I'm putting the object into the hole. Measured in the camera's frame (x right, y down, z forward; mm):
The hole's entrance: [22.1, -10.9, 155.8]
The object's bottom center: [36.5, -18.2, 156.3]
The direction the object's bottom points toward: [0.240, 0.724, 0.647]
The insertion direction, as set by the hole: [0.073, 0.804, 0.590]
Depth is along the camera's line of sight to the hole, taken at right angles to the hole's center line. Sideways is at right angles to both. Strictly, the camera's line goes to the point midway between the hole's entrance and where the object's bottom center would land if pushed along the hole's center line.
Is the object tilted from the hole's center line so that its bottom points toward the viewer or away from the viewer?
Away
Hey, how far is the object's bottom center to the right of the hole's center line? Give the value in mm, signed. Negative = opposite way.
+13.8
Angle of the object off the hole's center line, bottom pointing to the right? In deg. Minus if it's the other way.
+9
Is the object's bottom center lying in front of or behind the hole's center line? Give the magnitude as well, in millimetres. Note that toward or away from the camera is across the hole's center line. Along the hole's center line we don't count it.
7.2 mm behind
